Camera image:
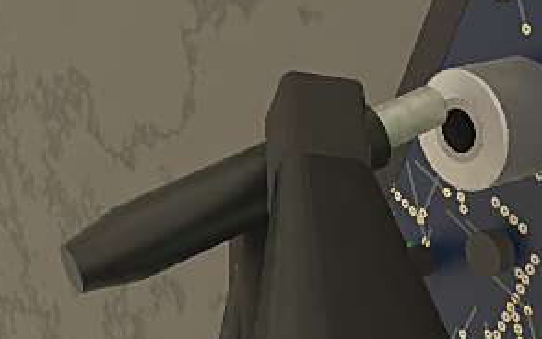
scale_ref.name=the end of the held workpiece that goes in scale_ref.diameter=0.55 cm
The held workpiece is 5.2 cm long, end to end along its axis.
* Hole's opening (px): [458, 130]
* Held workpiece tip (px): [437, 103]
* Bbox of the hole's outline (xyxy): [442, 107, 475, 153]
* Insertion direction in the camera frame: [0.82, -0.14, 0.55]
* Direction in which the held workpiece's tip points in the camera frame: [0.85, -0.34, 0.41]
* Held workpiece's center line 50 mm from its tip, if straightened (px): [91, 178]
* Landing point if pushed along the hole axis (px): [453, 99]

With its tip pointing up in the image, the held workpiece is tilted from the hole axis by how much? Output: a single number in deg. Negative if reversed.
10

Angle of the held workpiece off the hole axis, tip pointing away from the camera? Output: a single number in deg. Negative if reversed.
-10

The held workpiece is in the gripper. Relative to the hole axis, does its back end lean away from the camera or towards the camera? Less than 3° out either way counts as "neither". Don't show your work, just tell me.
Away
